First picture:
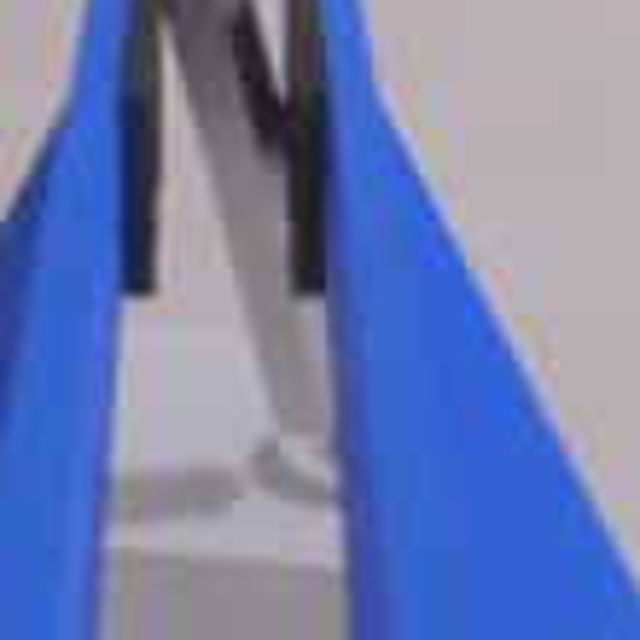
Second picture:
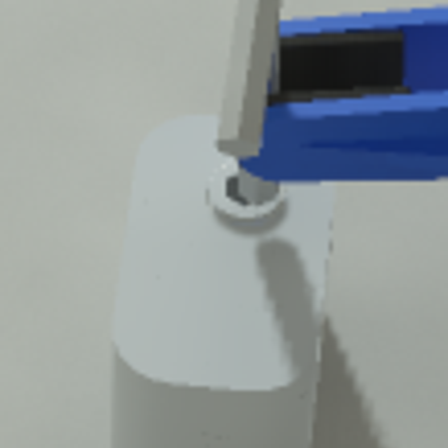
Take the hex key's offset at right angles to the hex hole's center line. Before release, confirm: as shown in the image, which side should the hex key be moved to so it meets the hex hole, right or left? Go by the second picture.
Left
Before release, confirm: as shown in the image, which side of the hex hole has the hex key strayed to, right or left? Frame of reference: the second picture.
Right
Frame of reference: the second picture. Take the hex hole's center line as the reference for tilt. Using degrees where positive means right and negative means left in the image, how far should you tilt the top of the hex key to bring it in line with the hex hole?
2°
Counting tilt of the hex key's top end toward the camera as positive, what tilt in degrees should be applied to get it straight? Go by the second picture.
-13°
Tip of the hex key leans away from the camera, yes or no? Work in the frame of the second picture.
Yes
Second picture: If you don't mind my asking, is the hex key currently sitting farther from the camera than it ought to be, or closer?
closer
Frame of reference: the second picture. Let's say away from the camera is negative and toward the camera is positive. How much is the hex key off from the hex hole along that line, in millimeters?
+2 mm
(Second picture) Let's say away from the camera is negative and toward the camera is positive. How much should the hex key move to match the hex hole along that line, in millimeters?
-2 mm
